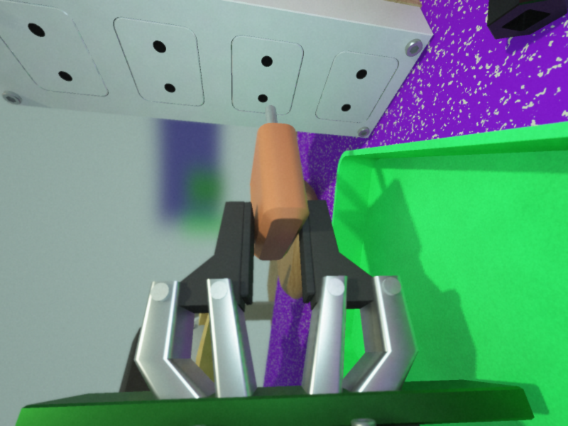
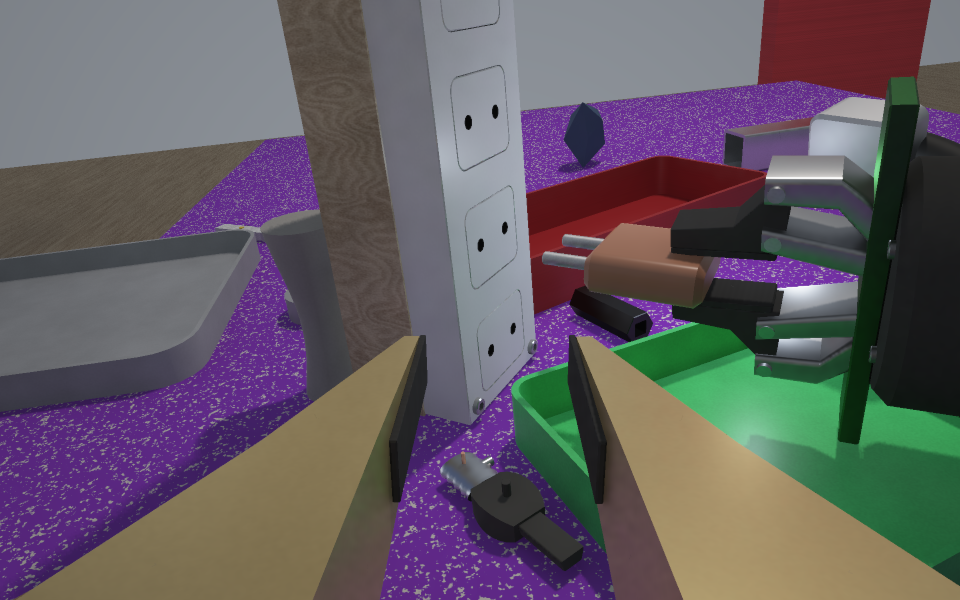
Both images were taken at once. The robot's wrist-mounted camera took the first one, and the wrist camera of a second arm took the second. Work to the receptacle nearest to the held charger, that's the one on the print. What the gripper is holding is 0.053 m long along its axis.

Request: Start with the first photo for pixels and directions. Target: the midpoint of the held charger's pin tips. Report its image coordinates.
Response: [267, 127]
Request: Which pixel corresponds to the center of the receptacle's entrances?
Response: [264, 81]
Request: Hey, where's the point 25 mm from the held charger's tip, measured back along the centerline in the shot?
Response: [271, 174]
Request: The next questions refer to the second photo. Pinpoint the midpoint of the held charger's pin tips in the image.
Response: [554, 248]
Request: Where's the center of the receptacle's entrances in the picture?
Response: [493, 236]
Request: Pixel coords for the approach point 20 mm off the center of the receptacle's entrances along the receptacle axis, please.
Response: [542, 241]
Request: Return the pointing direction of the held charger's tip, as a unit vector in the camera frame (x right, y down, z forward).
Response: [-0.89, -0.16, 0.42]
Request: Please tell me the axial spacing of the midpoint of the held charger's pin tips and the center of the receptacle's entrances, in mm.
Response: 25.5
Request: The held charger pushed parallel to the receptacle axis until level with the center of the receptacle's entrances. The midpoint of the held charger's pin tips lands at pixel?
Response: [489, 241]
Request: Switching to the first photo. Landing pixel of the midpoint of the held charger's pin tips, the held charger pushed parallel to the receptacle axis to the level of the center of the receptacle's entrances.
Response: [266, 86]
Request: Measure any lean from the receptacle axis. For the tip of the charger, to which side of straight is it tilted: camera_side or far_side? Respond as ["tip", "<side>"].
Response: ["tip", "far_side"]
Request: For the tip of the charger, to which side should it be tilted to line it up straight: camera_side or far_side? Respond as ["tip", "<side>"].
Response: ["tip", "camera_side"]
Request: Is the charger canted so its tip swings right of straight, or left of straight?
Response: Left
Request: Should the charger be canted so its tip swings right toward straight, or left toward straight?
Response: Right
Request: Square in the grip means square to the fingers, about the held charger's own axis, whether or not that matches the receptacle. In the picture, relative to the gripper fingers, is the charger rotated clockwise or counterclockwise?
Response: It's rotated clockwise.
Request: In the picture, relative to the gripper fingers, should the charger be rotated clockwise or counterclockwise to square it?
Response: It should be rotated counterclockwise.
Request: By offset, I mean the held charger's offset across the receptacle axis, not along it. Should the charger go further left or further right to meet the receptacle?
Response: left
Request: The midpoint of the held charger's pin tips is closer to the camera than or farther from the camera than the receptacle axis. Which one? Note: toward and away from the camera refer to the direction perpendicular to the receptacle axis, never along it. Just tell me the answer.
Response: Farther
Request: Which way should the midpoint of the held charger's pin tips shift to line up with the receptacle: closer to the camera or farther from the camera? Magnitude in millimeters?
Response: 2.9 mm closer
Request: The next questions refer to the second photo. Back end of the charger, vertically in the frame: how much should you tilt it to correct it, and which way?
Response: 2°, up
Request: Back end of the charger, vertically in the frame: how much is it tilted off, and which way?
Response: 2°, down
